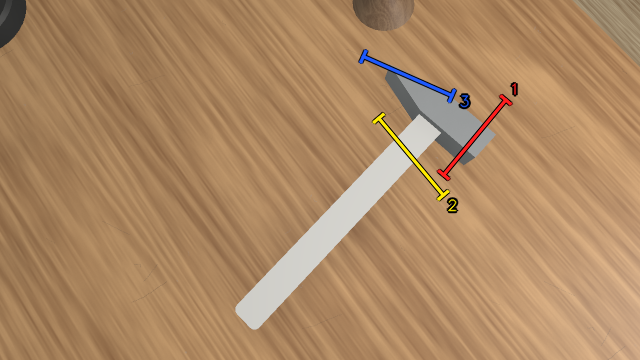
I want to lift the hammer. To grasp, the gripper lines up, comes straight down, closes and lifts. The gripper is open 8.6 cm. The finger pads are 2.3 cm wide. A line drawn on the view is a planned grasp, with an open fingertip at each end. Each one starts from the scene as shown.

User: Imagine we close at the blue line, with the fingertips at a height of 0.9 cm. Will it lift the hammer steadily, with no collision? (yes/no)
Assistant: no

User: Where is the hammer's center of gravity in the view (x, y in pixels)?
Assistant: (429, 129)

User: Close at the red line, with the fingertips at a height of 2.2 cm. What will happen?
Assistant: It's held firmly, and lifts cleanly.
